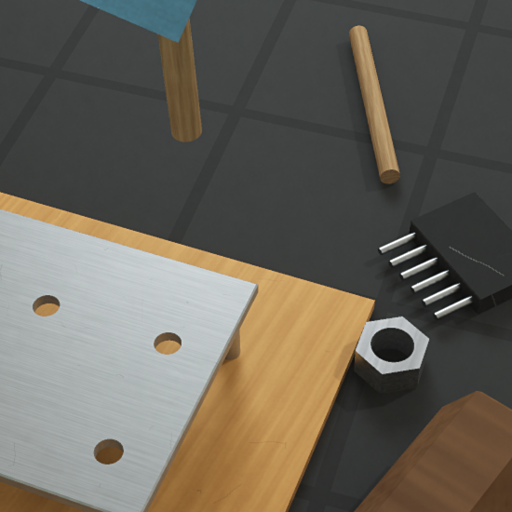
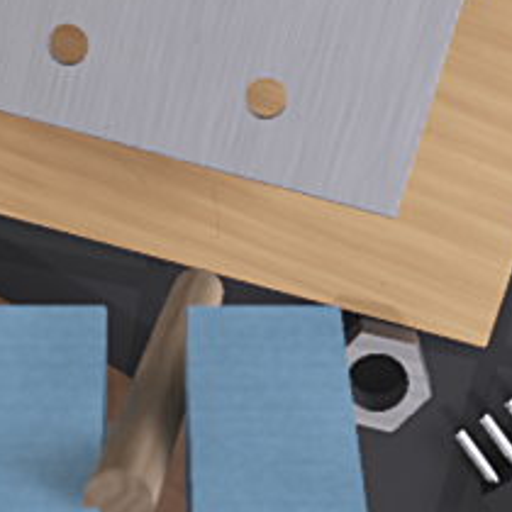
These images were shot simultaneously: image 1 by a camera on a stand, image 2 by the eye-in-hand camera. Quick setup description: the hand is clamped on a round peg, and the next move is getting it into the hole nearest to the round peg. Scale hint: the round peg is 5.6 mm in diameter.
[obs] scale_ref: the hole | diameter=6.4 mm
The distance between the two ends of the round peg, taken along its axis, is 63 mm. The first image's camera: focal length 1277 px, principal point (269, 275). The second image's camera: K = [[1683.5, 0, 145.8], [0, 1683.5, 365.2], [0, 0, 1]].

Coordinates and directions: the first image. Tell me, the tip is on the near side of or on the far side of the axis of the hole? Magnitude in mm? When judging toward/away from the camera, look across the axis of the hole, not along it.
4.9 mm to the near side
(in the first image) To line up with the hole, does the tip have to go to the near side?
no
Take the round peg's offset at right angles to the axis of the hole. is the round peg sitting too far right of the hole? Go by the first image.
yes
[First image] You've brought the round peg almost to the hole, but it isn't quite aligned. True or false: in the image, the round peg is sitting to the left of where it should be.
False
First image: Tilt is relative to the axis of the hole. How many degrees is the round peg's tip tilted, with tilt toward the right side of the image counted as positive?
2°
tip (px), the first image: (186, 131)
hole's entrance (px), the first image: (167, 343)
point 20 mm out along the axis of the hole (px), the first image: (161, 286)
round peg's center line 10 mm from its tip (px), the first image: (181, 89)
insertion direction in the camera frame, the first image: [0.00, 0.65, 0.76]
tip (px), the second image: (197, 291)
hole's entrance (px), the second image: (265, 98)
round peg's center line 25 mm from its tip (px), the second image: (173, 357)
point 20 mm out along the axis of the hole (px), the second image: (256, 126)
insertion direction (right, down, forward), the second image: [0.13, -0.34, 0.93]
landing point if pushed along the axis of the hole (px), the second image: (244, 154)
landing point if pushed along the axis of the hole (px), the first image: (202, 357)
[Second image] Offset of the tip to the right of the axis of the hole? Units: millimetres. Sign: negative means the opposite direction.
-3.0
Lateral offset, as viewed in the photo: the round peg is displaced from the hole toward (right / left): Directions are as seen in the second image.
Left
